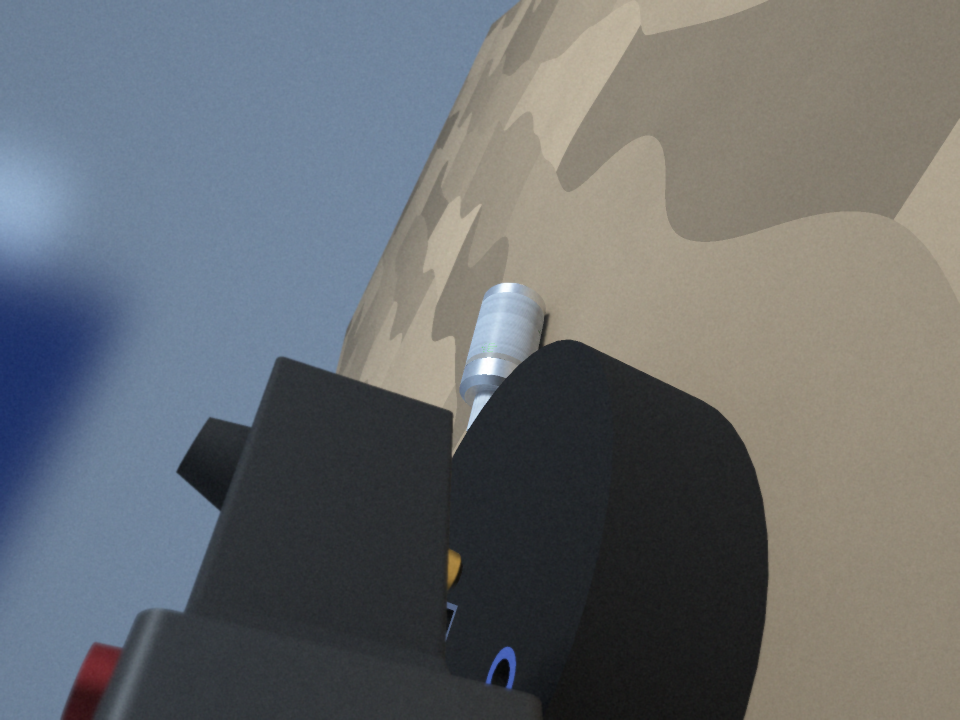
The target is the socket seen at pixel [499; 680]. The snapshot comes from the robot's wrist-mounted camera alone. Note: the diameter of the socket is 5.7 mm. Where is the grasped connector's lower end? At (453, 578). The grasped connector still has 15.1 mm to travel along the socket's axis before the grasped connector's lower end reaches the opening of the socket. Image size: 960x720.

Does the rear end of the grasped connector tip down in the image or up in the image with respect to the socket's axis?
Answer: up
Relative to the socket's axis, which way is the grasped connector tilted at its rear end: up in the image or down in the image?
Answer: up
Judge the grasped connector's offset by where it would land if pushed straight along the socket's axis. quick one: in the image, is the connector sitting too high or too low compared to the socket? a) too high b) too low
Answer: a
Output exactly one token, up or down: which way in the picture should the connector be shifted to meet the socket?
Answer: down
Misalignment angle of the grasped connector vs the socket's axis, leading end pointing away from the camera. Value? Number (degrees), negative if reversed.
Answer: +2
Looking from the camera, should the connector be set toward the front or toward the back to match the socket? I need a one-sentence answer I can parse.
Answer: It should be set toward the back.
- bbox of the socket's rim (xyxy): [489, 658, 510, 702]
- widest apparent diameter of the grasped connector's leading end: 34 px
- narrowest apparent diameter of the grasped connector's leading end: 11 px
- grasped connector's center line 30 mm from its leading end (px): (219, 457)
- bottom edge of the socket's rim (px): (493, 702)
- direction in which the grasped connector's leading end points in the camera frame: [0.84, 0.50, 0.22]
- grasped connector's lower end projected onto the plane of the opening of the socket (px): (564, 620)
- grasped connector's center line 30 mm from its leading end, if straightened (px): (205, 484)
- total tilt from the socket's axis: 6°
